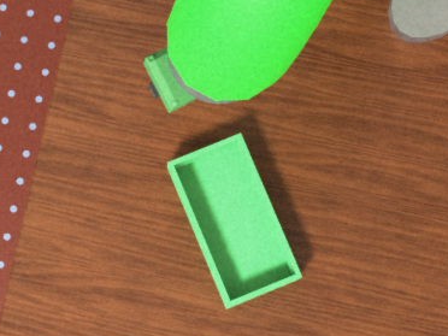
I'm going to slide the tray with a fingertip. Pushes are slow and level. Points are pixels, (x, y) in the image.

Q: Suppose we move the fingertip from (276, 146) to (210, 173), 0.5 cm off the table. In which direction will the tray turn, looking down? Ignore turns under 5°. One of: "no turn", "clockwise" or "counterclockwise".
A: counterclockwise
